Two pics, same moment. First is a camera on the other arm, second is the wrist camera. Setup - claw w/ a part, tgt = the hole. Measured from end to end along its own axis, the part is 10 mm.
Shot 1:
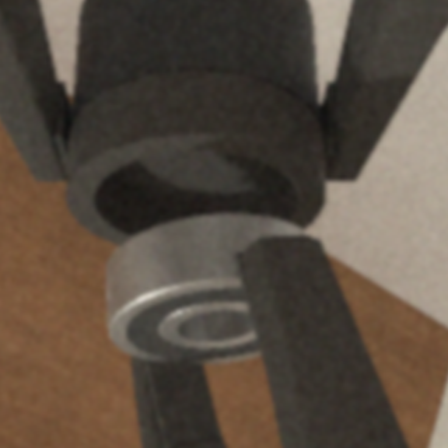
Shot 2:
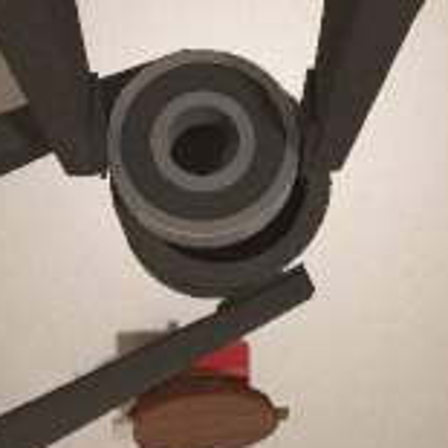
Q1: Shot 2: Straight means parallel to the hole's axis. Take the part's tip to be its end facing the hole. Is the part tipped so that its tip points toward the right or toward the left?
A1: Its tip points toward the right.

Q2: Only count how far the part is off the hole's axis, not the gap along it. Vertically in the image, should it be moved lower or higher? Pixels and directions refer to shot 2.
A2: Lower

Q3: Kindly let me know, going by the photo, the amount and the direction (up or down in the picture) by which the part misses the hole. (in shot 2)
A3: Up, 1.0 mm

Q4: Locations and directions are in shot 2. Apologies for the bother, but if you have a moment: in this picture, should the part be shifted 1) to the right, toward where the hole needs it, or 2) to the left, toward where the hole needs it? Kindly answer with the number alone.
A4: 1

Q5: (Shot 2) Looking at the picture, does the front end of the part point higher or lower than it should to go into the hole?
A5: lower

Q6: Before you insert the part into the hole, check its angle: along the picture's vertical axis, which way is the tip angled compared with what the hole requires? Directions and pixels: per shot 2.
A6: Down
